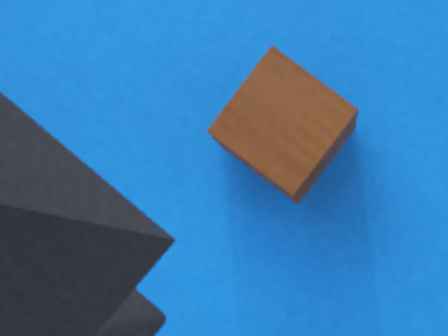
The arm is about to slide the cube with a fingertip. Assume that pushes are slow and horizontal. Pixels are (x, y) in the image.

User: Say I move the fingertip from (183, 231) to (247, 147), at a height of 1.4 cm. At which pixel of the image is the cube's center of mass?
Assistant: (285, 129)

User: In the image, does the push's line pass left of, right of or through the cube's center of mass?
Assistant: Left of it

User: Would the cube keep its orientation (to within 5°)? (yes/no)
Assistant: no
